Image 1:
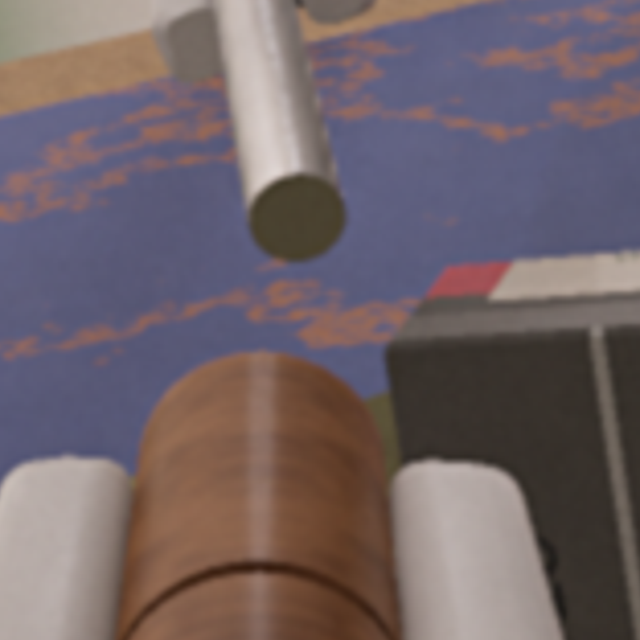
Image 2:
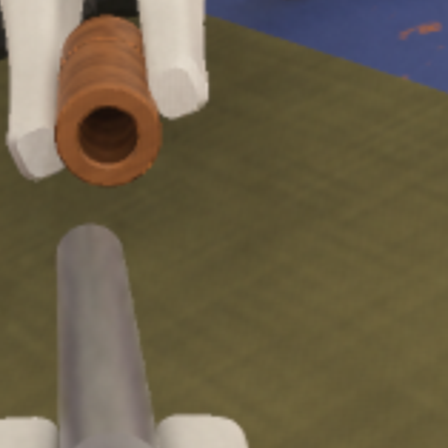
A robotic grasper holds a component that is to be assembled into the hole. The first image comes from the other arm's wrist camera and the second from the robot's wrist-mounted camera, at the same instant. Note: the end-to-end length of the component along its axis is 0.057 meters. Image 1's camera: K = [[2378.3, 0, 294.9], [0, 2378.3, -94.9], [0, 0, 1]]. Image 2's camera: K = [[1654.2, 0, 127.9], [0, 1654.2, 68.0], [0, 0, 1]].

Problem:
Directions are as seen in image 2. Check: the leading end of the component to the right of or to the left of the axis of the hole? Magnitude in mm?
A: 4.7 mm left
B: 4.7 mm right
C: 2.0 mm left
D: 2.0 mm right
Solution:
C
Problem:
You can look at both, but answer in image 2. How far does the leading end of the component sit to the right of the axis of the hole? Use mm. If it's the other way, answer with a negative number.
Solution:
-2.0
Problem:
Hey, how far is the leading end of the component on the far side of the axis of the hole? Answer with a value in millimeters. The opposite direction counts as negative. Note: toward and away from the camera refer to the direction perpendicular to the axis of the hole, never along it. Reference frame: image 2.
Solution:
0.8
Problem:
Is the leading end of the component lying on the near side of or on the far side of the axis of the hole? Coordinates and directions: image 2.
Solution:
far side
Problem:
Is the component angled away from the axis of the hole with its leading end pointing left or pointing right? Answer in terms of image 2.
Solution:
left
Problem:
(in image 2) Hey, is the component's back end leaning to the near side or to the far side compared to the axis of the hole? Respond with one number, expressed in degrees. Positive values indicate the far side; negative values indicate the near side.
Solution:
-8
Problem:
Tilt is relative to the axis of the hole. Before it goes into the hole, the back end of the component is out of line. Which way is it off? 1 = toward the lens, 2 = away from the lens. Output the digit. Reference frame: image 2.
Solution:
1
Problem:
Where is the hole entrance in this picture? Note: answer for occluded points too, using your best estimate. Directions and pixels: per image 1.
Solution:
(261, 463)
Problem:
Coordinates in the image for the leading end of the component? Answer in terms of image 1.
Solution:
(297, 218)
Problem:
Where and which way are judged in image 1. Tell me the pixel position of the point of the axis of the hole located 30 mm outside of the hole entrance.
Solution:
(264, 250)
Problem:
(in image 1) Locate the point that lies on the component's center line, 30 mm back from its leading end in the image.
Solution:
(262, 44)
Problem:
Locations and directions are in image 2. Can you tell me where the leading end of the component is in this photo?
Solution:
(90, 257)
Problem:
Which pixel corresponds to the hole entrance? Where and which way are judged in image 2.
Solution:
(108, 137)
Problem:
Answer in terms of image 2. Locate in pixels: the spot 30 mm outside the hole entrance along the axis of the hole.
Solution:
(110, 229)
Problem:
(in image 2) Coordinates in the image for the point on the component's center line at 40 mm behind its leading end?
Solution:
(103, 394)
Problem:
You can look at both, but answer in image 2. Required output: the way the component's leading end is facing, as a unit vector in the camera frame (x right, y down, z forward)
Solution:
[-0.05, -0.13, 0.99]
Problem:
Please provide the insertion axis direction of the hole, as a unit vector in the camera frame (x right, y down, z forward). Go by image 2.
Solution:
[-0.02, -0.26, 0.96]
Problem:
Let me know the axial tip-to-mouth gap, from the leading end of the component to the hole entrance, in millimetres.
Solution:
35.6 mm
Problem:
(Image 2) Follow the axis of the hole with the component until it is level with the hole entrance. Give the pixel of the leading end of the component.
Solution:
(91, 143)
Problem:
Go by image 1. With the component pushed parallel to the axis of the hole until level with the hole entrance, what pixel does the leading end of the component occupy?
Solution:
(303, 461)
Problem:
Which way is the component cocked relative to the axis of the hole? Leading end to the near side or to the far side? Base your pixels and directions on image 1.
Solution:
far side
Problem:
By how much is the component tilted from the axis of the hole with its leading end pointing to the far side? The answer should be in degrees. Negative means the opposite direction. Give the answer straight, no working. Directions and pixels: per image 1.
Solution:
6
